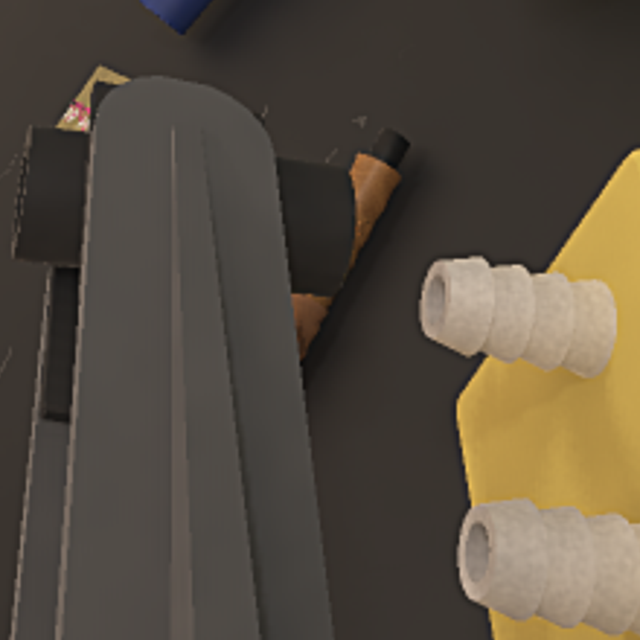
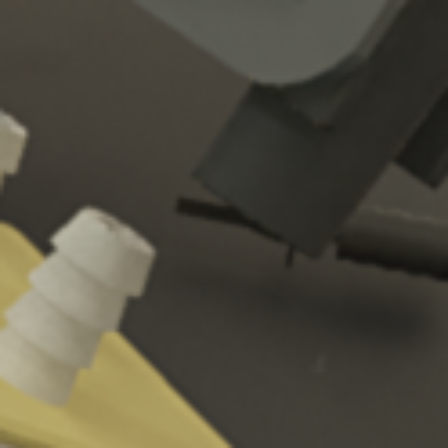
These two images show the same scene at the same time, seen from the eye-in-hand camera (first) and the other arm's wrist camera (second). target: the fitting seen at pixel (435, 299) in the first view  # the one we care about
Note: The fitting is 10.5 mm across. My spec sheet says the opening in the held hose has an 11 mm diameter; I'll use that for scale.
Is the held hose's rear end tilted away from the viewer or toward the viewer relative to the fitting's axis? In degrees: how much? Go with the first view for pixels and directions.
away, 2°
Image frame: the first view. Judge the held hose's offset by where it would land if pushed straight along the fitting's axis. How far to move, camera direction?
9.9 mm toward the camera.
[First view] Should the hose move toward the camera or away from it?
toward
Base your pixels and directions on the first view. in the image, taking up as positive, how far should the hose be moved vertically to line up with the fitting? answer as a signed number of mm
-5.3 mm
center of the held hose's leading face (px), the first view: (336, 231)
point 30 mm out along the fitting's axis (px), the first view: (165, 248)
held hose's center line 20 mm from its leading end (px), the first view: (165, 209)
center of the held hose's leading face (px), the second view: (253, 217)
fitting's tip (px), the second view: (119, 231)
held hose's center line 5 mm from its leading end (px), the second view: (284, 173)
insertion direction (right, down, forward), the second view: [-0.51, 0.81, 0.30]
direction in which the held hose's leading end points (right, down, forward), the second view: [-0.54, 0.81, 0.24]
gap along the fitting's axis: 8.9 mm
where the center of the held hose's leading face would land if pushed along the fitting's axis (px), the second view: (200, 293)
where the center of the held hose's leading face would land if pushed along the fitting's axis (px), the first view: (410, 245)
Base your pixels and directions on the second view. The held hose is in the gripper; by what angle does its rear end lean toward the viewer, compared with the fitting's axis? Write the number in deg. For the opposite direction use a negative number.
-4
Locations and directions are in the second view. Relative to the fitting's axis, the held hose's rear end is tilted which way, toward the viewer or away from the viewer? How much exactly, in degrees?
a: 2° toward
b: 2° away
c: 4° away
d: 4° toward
c
